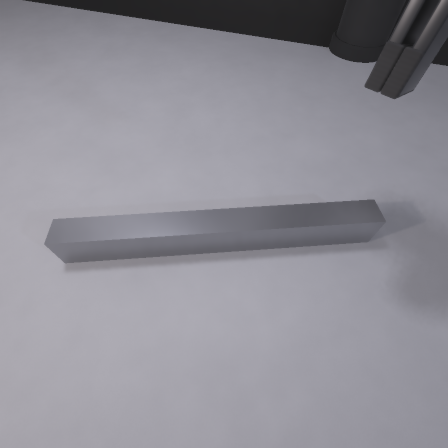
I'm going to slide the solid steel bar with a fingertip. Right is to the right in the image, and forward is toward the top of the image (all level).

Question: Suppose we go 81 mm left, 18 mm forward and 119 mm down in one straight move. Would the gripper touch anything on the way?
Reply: Yes
